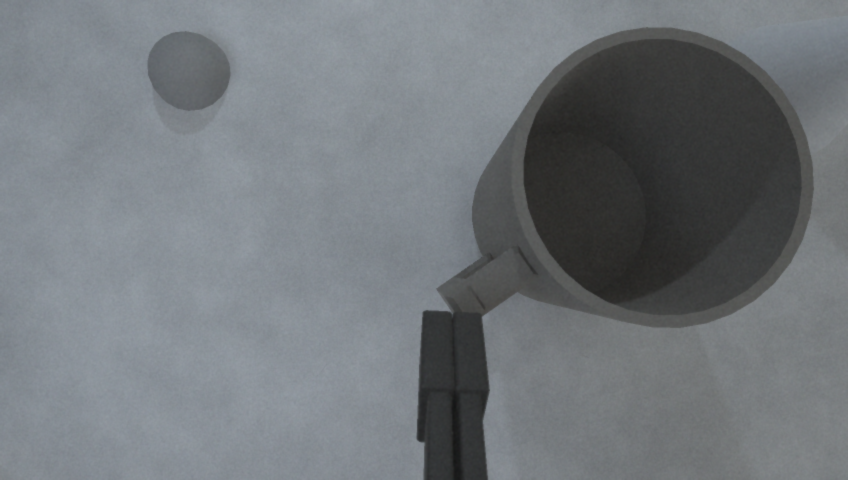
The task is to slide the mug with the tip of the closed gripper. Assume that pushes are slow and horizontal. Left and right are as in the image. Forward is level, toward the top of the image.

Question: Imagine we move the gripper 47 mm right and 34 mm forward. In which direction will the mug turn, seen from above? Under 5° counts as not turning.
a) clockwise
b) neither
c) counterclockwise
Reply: b

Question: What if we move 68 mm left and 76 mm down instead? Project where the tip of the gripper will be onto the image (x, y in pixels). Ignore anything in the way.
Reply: (286, 315)

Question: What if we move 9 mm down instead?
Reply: (446, 336)

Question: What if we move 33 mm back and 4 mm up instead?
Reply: (450, 464)

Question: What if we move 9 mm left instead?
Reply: (416, 340)
